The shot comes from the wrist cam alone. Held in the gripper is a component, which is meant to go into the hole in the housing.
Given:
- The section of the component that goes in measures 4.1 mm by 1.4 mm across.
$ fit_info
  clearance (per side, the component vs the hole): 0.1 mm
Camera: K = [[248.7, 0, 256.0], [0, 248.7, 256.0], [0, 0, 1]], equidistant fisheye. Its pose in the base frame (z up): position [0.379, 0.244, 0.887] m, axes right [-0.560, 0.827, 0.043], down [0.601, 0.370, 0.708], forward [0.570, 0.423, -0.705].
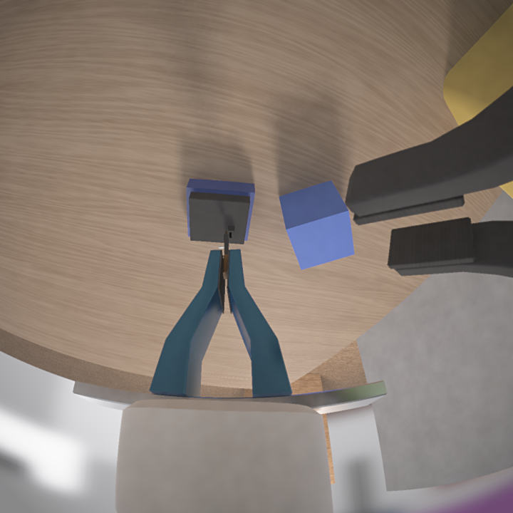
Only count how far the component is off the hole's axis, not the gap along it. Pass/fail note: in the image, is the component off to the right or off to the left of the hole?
Off to the left

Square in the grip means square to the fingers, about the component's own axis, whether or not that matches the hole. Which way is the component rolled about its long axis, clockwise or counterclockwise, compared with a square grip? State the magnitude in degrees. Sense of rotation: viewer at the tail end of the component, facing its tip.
Unclear from this view: somewhere between 38 degrees clockwise and 7 degrees counterclockwise. I'd look again from closer, or from another side.

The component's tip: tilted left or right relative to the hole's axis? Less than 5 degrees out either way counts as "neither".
neither

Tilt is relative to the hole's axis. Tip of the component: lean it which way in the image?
Right

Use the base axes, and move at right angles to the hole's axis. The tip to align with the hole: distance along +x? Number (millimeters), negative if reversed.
0.4

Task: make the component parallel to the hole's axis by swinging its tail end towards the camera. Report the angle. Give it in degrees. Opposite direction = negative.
-2

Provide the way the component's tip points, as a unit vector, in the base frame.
[0.05, -0.02, -1.00]

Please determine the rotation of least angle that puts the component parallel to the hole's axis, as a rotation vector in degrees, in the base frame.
[1, 3, 0]

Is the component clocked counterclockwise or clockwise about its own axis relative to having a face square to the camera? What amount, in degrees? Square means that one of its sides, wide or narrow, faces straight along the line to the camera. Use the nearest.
Can't tell exactly from this view: somewhere between 17 degrees clockwise and 28 degrees counterclockwise. I'd look again from closer, or from another side.

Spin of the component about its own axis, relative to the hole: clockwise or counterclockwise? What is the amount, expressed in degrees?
Unclear from this view: probably between 28 degrees clockwise and 18 degrees counterclockwise. A closer look or another angle would help.

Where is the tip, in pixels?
[226, 233]

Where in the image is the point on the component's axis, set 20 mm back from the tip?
[226, 256]

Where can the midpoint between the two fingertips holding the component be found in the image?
[227, 264]

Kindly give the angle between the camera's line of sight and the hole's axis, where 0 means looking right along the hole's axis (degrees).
40

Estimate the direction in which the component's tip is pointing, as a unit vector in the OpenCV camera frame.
[-0.08, -0.69, 0.72]

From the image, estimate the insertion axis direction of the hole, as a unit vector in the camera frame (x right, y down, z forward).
[-0.04, -0.71, 0.70]

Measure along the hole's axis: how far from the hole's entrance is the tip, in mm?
0.9 mm

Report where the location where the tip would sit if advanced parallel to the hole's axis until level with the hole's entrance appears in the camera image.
[226, 232]
